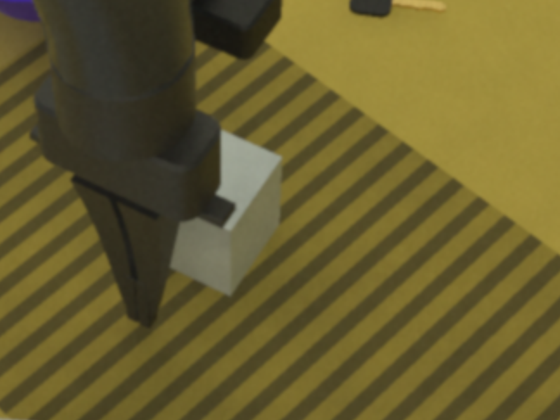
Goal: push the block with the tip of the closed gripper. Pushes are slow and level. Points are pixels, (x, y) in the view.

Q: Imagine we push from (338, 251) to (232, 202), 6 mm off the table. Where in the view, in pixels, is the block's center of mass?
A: (221, 211)

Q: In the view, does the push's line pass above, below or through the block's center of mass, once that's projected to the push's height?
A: Above it

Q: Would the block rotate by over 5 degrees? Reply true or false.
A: true
